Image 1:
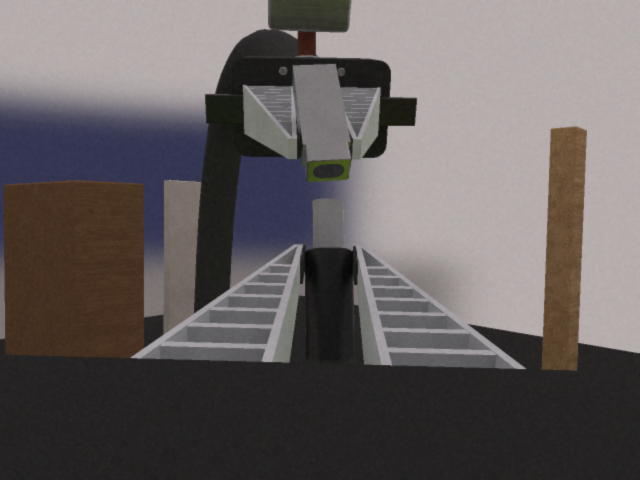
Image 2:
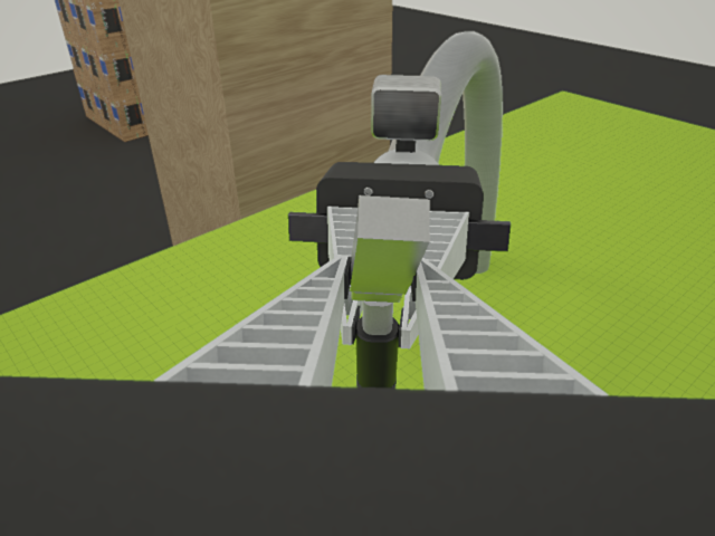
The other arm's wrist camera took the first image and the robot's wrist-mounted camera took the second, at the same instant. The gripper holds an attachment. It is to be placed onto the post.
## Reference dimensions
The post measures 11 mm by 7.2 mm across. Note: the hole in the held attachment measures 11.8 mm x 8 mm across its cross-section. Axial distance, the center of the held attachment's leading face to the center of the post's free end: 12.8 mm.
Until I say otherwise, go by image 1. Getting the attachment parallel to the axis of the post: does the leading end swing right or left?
left
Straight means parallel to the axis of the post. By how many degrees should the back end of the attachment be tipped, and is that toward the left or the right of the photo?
6.4°, toward the right.
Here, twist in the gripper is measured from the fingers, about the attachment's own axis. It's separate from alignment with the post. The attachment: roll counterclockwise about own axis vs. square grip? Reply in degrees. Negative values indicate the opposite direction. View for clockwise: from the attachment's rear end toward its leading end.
0.0
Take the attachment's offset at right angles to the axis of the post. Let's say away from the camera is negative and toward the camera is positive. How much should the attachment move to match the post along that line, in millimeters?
+4 mm
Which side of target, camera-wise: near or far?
Far.
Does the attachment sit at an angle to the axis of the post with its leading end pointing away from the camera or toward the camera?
toward
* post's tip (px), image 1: (328, 201)
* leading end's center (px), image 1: (328, 171)
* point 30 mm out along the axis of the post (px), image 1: (327, 122)
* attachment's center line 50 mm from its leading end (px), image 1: (314, 78)
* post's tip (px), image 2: (378, 297)
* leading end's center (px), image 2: (376, 284)
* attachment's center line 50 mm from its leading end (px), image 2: (393, 221)
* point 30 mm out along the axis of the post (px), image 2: (379, 239)
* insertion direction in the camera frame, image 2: [0.02, 0.65, 0.76]
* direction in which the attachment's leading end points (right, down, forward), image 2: [-0.06, 0.35, 0.93]
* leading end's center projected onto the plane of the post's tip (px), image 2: (375, 307)
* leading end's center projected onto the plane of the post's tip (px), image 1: (329, 204)
